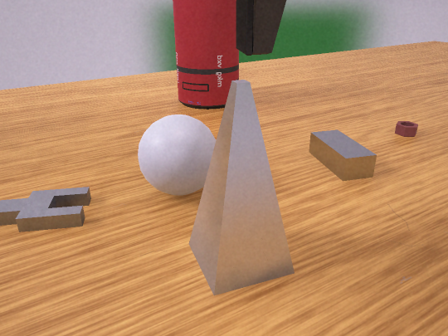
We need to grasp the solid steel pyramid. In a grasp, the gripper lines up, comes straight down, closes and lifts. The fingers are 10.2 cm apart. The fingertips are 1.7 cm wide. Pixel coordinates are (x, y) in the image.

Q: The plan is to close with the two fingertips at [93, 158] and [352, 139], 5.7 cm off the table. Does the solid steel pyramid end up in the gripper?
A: Yes.
